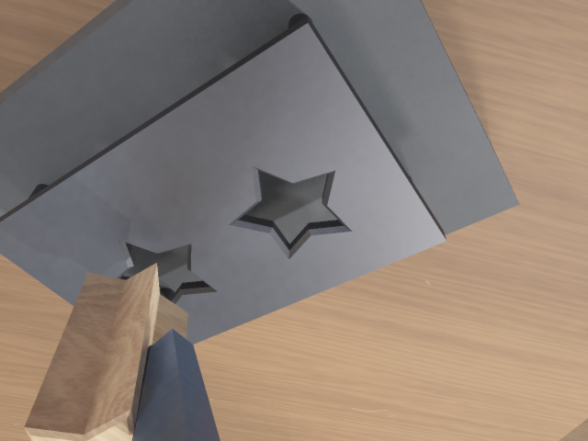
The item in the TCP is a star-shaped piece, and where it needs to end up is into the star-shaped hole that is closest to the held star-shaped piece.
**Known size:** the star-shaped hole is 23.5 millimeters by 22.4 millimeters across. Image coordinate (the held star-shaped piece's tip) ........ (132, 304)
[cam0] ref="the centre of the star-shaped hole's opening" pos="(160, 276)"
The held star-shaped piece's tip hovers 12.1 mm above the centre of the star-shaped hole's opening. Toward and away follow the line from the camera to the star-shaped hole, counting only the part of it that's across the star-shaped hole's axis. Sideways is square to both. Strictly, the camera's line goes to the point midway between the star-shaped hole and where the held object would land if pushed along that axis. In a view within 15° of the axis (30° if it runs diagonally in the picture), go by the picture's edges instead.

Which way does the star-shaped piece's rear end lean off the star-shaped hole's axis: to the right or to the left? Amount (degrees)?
4 degrees right
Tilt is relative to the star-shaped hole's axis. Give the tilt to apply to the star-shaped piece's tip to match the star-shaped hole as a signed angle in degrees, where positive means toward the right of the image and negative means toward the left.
+4°
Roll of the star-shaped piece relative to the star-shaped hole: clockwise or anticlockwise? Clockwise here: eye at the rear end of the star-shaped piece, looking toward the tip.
Anticlockwise
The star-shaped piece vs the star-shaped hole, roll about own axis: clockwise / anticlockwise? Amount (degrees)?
6 degrees anticlockwise
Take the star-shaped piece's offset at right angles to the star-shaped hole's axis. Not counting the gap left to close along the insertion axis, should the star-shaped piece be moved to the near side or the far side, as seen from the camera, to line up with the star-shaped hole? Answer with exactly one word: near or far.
far
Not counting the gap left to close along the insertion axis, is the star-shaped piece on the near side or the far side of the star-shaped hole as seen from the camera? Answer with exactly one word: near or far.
near
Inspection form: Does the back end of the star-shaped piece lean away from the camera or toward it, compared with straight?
The back end leans 19° toward the camera.
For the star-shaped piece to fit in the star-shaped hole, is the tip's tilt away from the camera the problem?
Yes
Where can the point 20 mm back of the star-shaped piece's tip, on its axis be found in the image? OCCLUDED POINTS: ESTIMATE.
(119, 363)
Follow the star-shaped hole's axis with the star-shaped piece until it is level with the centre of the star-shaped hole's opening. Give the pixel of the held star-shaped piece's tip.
(146, 265)
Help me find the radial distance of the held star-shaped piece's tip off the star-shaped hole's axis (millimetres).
4.8
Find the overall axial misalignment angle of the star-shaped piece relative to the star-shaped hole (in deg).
20
